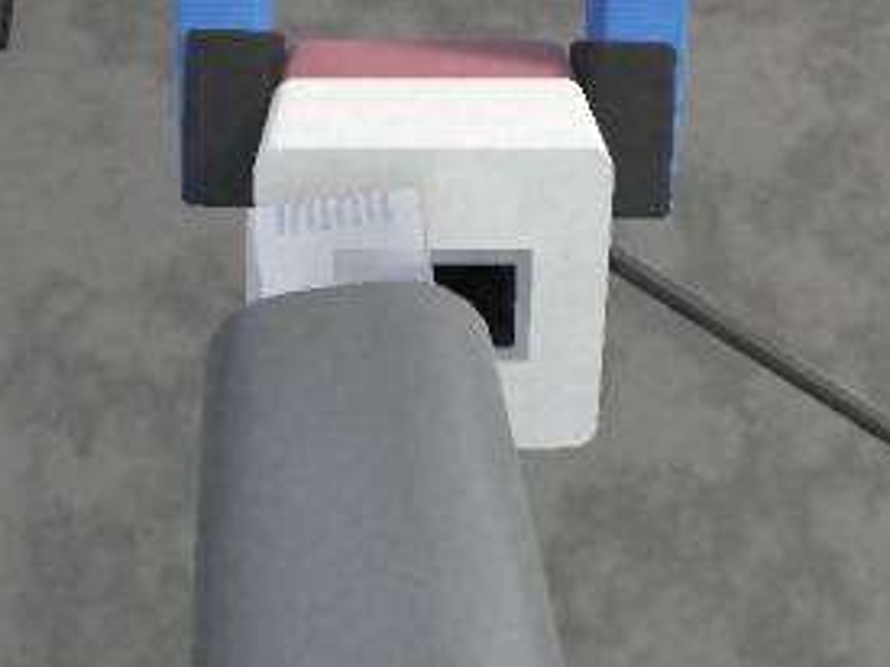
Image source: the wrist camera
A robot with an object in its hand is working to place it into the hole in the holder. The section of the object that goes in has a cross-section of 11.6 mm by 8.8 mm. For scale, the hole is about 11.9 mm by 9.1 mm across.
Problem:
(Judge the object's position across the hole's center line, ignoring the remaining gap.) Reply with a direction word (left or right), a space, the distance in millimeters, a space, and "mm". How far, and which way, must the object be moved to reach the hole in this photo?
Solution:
right 6.7 mm
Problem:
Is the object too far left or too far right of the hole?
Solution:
left
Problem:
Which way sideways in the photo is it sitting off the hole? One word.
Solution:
left
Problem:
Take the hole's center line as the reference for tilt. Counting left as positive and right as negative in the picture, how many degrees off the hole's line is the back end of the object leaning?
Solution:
-5°
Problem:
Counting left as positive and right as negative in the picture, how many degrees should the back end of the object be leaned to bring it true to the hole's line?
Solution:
5°
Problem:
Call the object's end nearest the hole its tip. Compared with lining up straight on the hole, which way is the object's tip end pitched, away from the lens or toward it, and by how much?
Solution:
Toward the lens, 11°
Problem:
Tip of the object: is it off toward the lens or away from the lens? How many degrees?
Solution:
Toward the lens, 11°
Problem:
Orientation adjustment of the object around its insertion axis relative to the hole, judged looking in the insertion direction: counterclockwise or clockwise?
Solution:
clockwise
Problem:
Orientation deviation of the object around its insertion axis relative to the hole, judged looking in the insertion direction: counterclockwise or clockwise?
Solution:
counterclockwise
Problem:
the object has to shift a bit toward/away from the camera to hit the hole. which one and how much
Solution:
away, 6.4 mm
